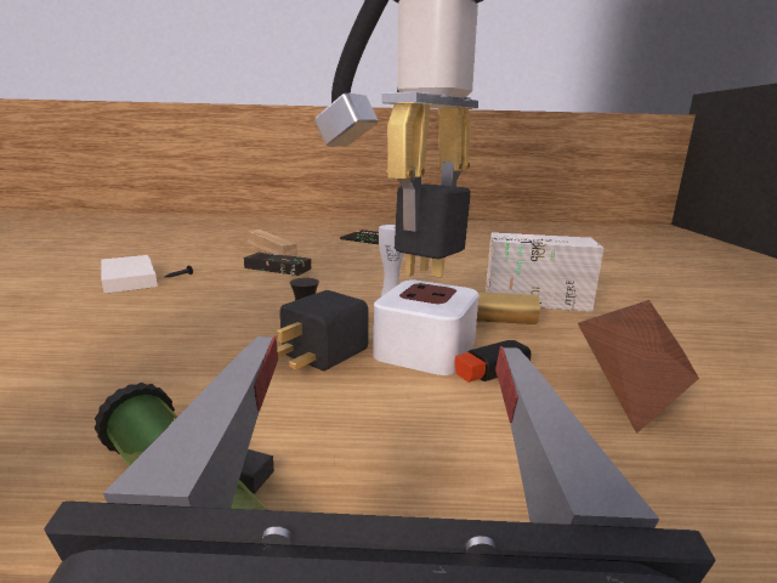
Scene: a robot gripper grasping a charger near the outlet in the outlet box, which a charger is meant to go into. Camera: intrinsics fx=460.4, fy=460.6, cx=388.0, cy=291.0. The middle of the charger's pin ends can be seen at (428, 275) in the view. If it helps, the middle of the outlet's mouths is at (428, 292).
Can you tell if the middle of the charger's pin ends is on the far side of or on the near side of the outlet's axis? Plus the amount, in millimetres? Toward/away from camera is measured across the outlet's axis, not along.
Hard to tell from this view: probably between 3.0 mm to the far side and 15.0 mm to the far side. I'd look again from closer, or from another side.
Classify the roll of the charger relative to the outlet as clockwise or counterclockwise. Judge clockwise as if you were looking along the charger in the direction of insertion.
clockwise
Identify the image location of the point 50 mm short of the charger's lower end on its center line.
(433, 207)
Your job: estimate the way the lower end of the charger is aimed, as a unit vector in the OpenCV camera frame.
[-0.05, 0.95, 0.29]
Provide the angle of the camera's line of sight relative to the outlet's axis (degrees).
71°
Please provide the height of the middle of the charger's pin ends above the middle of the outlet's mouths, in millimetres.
11.9 mm
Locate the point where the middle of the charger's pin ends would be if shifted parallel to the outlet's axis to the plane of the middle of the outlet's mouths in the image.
(427, 290)
